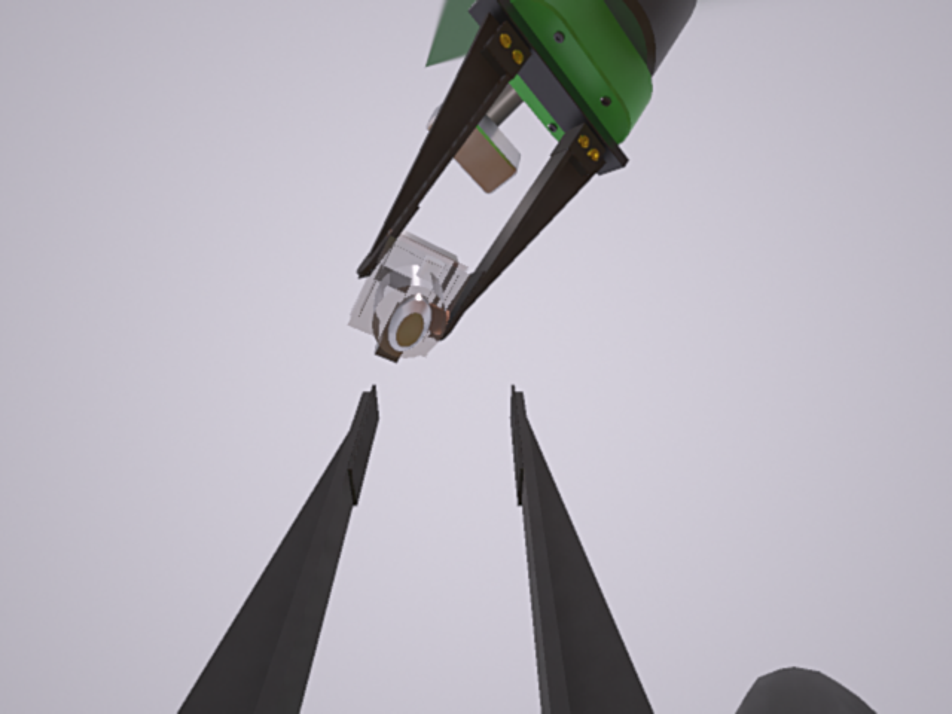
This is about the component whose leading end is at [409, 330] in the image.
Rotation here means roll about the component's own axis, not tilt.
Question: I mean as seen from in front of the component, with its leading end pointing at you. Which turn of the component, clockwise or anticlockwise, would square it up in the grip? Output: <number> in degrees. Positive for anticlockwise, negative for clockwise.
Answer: -18
